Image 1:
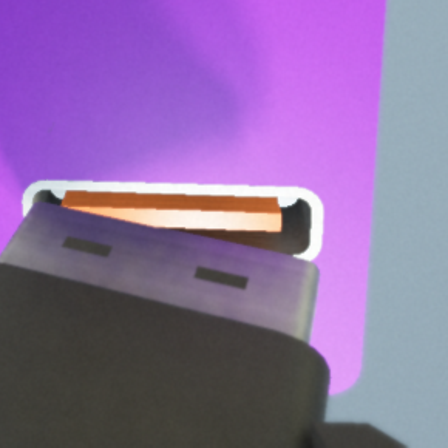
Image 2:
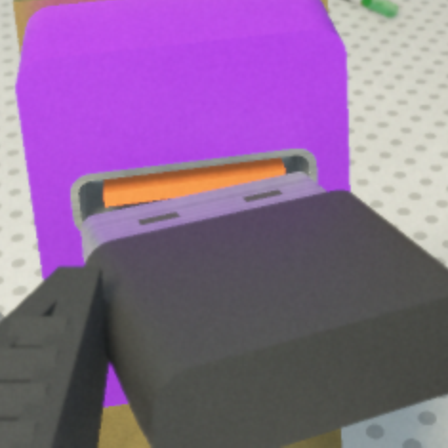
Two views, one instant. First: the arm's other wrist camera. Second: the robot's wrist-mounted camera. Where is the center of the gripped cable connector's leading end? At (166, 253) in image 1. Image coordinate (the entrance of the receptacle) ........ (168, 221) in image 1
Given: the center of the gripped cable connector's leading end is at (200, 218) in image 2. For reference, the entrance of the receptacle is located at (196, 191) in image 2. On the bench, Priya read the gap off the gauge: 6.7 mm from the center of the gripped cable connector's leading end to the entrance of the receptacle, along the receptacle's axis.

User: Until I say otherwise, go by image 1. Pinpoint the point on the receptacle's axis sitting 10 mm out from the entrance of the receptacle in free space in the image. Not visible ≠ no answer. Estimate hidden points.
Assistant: (165, 269)

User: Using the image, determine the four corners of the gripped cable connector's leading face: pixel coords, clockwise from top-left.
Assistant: (30, 197), (322, 260), (315, 313), (34, 246)

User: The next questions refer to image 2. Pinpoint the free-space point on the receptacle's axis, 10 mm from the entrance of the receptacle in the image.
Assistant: (202, 232)

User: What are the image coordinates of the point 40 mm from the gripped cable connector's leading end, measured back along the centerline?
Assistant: (323, 366)

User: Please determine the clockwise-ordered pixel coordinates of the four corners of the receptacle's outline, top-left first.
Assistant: (77, 182), (308, 153), (310, 199), (83, 229)

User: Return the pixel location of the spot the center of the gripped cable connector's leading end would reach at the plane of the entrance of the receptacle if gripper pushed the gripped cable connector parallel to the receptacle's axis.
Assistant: (196, 191)

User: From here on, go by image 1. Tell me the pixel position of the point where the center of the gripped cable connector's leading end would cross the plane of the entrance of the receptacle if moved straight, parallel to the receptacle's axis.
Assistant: (168, 222)

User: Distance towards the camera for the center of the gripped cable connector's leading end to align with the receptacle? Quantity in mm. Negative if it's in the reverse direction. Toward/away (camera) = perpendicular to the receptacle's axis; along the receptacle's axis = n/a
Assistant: +0.1

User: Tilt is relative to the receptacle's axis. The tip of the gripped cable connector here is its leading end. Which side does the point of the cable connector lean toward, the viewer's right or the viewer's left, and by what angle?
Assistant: The viewer's right, 13.0°

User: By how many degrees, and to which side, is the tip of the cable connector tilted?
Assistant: 13.0° to the right

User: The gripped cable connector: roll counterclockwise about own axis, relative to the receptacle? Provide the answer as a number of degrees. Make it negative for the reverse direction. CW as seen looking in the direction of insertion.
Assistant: -2.2

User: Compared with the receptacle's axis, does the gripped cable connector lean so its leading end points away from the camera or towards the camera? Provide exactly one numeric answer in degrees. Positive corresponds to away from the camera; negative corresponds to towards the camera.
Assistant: -11.3

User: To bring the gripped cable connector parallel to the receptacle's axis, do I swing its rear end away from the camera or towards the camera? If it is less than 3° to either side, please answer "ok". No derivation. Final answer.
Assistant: Towards

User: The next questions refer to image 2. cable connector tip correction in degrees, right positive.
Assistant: 14.3
